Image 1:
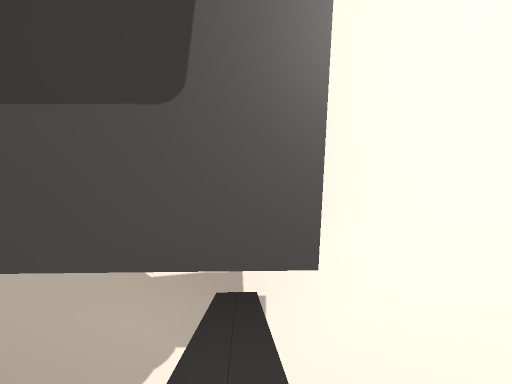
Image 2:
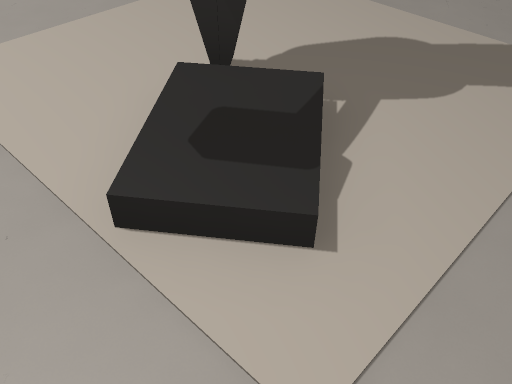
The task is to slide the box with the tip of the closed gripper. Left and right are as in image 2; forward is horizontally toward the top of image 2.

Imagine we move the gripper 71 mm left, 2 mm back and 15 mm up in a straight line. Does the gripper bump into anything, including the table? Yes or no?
No
